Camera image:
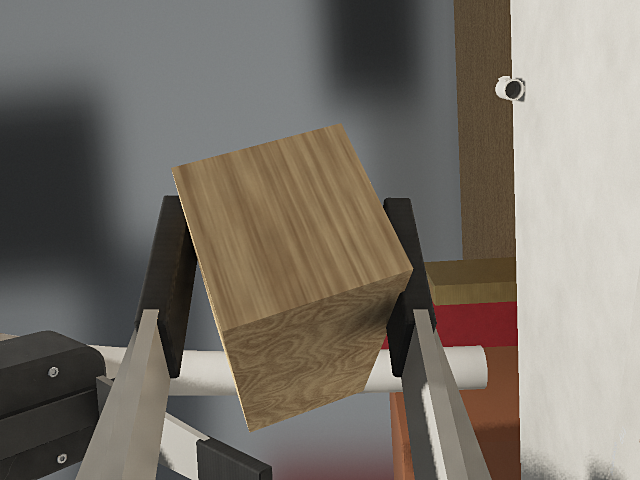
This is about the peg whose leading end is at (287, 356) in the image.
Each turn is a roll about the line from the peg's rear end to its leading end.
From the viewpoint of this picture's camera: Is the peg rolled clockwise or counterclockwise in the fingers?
Counterclockwise
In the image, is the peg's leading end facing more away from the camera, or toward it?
Away
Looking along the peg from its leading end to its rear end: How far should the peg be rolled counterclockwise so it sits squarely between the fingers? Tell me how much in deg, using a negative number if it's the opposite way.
19
